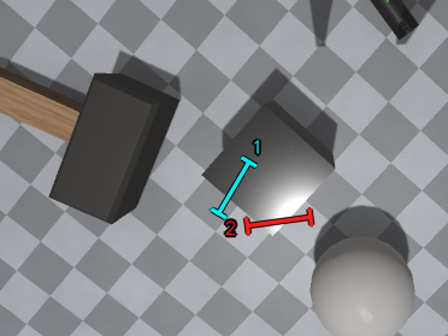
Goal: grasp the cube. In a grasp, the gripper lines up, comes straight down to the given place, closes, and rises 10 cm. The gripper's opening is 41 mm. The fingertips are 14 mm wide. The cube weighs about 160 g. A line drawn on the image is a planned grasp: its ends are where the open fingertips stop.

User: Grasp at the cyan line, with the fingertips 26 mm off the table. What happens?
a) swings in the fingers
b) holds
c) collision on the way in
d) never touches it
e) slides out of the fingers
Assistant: c
